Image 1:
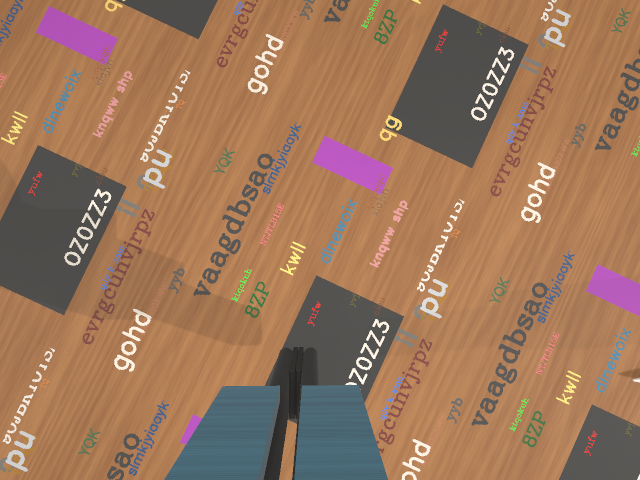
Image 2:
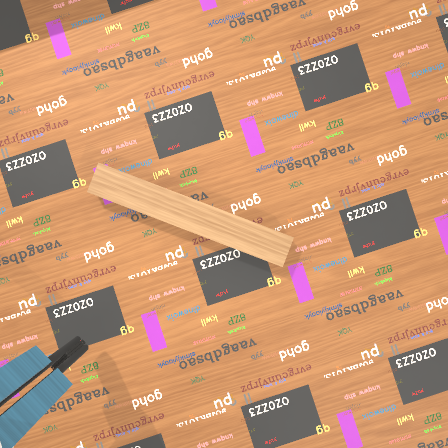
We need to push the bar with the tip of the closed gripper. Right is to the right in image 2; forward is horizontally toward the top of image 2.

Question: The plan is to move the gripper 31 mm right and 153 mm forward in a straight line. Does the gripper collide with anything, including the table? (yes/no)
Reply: no
